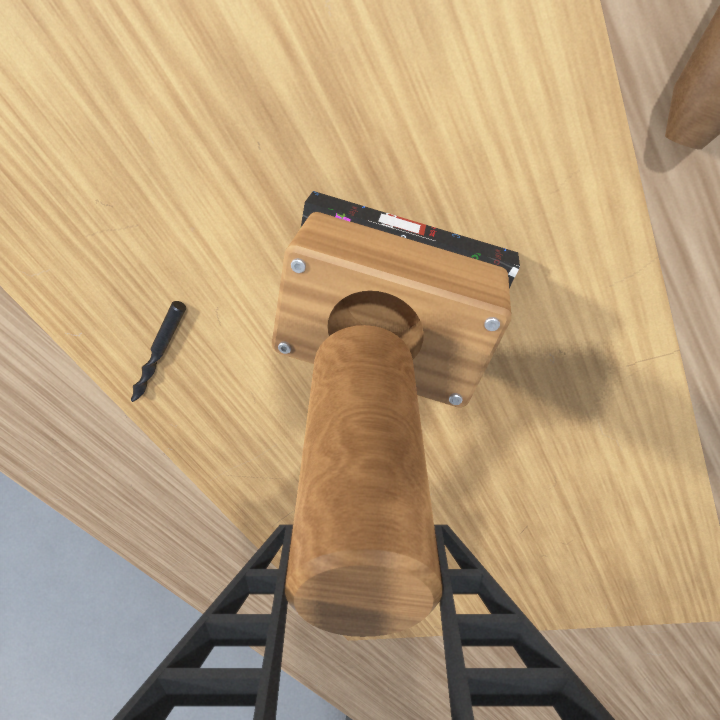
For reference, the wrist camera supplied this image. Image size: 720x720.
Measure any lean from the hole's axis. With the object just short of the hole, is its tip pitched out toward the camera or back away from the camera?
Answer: Back away from the camera

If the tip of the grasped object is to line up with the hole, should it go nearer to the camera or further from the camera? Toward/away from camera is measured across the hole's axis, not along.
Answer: nearer

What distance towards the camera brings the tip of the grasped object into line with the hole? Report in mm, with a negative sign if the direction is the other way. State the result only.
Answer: 4.9

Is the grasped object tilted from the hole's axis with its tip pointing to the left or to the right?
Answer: left

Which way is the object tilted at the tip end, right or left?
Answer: Left
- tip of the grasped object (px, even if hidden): (363, 362)
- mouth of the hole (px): (374, 333)
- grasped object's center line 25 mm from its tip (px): (363, 415)
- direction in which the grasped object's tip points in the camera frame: [0.00, -0.60, 0.80]
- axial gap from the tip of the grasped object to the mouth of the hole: 10.9 mm
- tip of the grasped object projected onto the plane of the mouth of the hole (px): (369, 343)
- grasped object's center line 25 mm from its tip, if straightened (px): (347, 415)
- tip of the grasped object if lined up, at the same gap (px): (369, 352)
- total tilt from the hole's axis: 11 deg
